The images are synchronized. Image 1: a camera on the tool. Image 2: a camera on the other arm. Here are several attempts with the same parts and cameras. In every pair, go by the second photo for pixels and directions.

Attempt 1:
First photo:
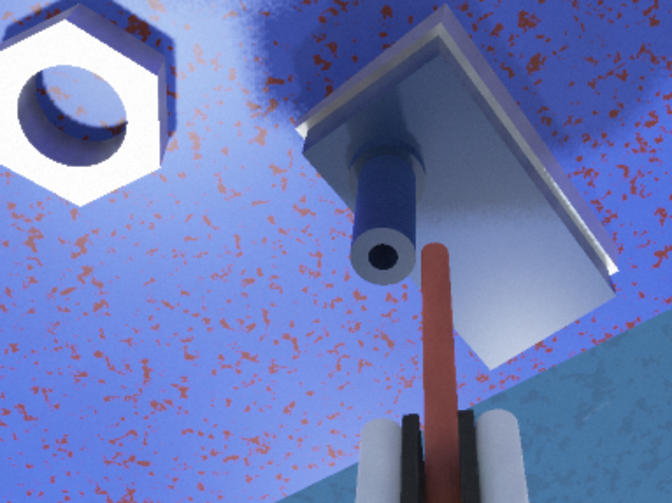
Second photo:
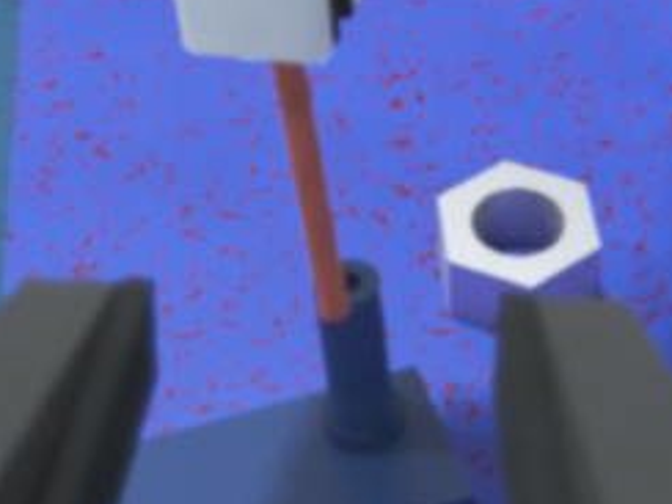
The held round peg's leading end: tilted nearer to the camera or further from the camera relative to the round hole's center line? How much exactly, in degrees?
nearer, 1 deg

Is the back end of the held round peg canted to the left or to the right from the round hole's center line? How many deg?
left, 2 deg

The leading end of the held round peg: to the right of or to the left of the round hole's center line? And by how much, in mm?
left, 3 mm

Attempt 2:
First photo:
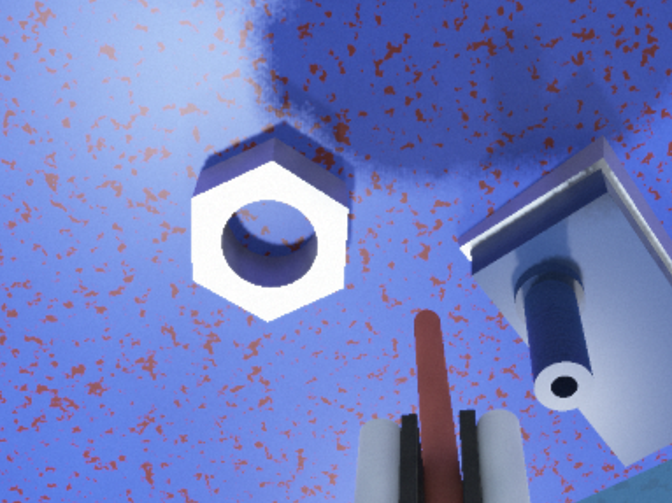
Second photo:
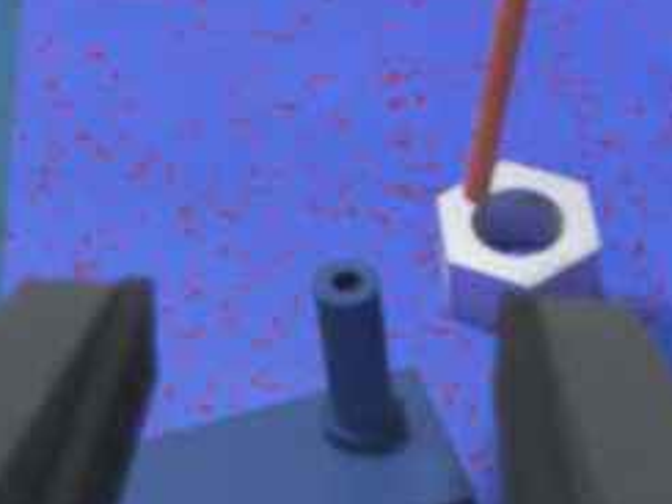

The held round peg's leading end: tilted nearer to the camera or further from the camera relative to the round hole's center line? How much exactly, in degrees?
further, 7 deg

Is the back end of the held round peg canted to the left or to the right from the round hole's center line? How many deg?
right, 10 deg

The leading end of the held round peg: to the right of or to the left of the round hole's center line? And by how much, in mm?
right, 24 mm

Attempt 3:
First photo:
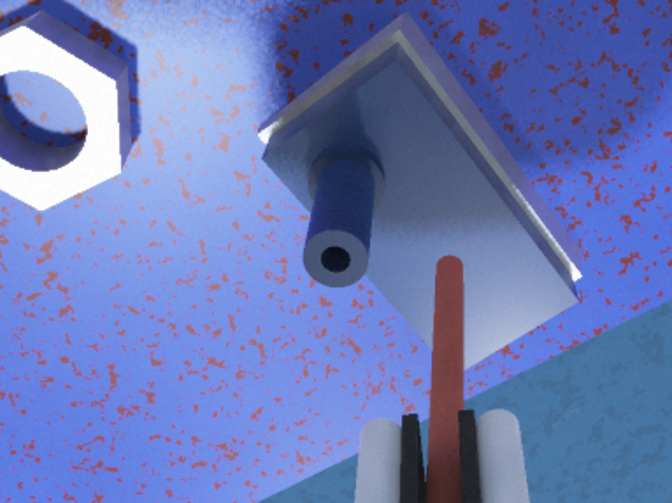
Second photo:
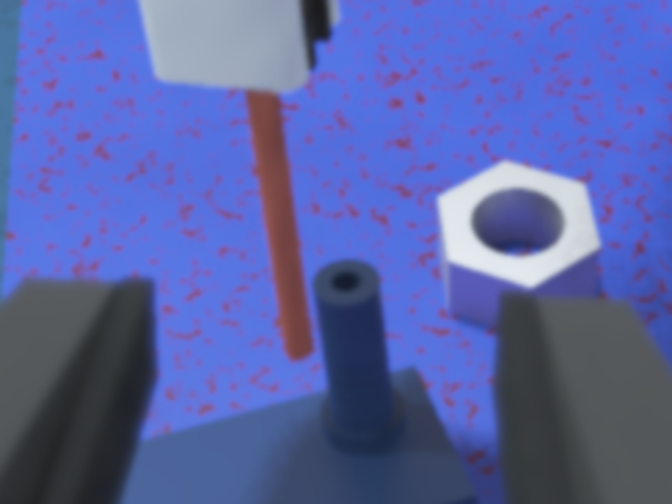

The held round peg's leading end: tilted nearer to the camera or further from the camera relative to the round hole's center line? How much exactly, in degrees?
nearer, 2 deg

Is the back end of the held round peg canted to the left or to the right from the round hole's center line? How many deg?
right, 1 deg

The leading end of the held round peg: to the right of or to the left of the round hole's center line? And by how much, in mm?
left, 9 mm

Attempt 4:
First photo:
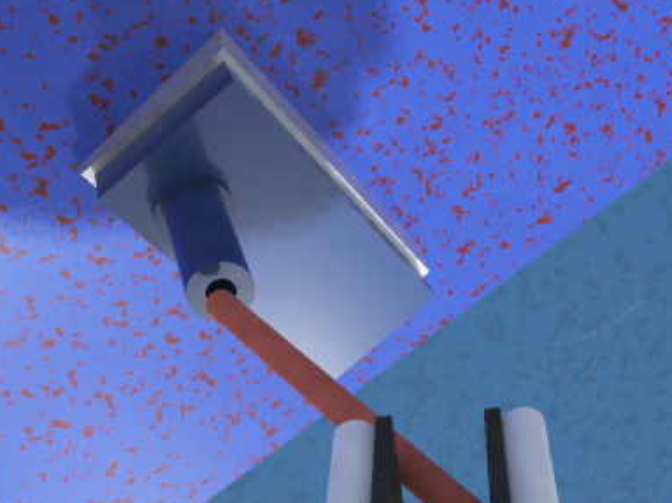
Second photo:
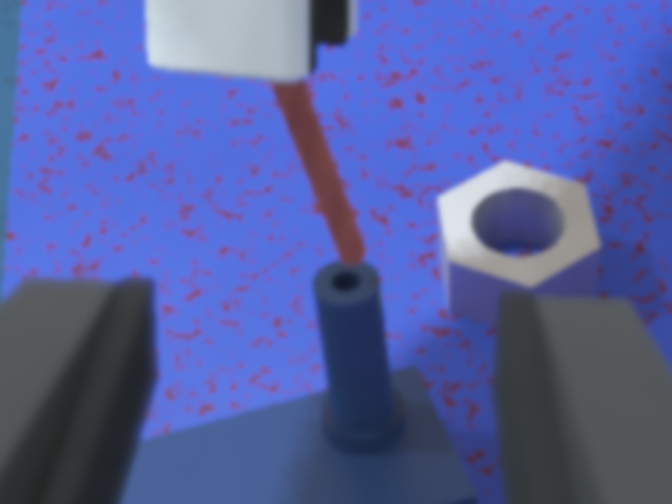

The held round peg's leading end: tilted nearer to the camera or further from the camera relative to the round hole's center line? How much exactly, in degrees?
further, 17 deg

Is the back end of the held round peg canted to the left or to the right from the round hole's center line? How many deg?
left, 8 deg

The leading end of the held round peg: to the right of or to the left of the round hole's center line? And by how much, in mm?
right, 2 mm
